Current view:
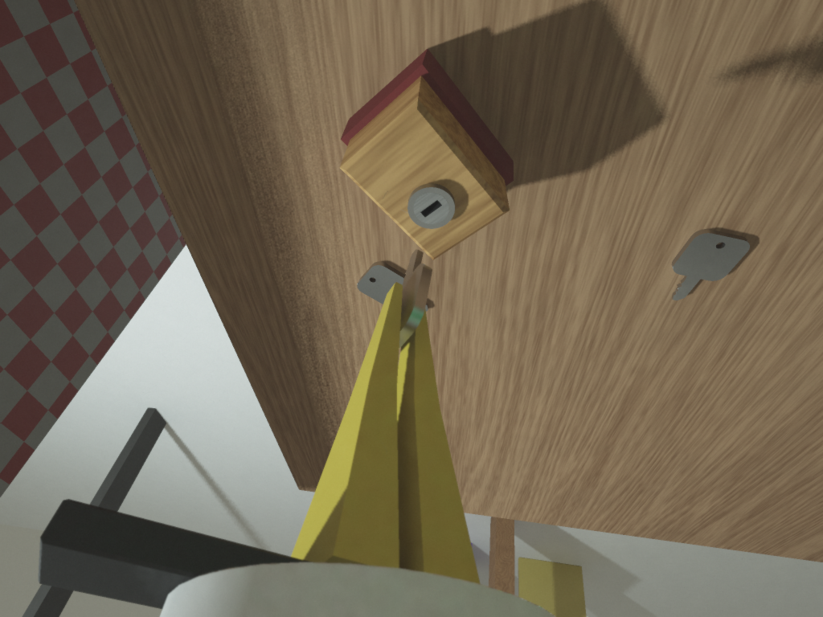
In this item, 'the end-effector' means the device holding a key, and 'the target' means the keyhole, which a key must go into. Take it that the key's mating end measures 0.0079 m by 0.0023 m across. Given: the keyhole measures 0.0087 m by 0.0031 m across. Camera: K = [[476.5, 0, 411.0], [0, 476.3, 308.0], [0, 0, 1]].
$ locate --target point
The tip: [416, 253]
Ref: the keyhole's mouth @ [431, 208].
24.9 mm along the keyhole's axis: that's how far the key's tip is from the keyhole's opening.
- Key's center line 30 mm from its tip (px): [402, 310]
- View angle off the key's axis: 37.4°
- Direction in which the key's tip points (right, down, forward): [0.15, -0.68, 0.72]
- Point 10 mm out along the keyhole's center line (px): [430, 222]
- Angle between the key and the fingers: 5.4°
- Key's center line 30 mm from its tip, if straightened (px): [411, 310]
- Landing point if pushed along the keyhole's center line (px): [419, 216]
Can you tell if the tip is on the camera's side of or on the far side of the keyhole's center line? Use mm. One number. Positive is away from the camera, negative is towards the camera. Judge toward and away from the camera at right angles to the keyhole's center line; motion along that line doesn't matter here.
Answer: 3.8
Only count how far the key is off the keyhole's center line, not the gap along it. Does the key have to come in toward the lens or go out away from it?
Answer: in
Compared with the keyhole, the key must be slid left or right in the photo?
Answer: Right
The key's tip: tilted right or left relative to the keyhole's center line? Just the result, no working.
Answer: Right
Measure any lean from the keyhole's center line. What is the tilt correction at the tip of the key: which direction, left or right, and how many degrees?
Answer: Left, 5.3°
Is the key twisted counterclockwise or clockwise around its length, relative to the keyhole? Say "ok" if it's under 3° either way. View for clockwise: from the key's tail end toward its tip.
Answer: Counterclockwise
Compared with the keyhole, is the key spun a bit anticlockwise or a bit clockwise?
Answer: anticlockwise
